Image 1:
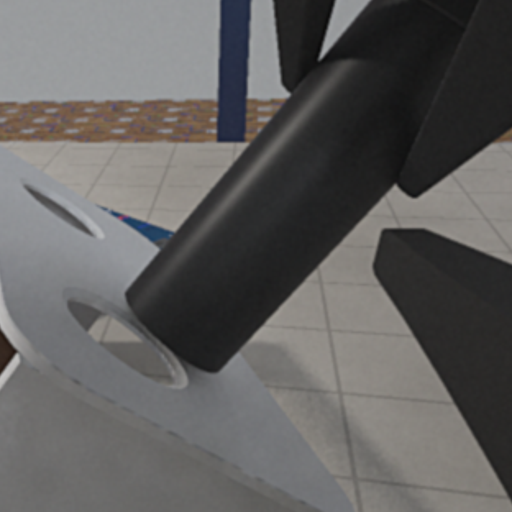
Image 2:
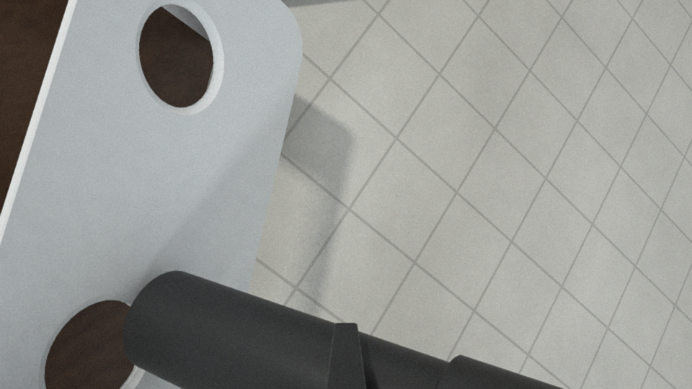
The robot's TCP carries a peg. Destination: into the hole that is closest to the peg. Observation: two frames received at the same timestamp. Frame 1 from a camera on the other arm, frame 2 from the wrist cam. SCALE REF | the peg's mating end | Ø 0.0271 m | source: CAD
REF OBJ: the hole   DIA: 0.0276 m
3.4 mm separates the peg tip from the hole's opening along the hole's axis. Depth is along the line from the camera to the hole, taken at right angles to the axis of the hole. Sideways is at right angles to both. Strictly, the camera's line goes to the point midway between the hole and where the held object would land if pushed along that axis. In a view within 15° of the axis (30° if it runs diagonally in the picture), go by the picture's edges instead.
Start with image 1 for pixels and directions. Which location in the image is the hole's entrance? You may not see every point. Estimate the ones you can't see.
(125, 335)
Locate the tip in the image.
(172, 329)
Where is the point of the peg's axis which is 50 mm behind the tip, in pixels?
(330, 152)
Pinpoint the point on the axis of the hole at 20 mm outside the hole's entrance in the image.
(184, 258)
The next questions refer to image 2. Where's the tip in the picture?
(165, 319)
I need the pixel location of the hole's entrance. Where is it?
(102, 356)
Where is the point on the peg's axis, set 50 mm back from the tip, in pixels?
(319, 382)
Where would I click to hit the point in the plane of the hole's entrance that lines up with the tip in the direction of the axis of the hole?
(156, 316)
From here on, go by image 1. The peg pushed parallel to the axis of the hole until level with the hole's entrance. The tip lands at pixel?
(163, 340)
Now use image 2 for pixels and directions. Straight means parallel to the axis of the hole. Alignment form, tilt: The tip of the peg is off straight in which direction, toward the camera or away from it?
The tip is off straight by 2° toward the camera.
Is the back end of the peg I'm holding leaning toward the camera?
No.
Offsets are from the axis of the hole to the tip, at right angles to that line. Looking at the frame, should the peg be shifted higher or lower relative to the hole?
Lower
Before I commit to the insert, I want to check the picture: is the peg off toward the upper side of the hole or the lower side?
It's off toward the upper side in the picture.
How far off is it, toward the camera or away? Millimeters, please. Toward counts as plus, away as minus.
-11.3 mm
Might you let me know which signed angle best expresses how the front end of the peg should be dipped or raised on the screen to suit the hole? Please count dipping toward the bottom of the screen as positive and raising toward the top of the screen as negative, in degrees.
+3°
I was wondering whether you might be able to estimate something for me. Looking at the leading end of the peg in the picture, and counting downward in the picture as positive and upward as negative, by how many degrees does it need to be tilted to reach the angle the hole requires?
+3°
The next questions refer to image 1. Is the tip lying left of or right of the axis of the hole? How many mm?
right, 7.1 mm
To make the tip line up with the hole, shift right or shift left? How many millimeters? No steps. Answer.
left, 7.1 mm
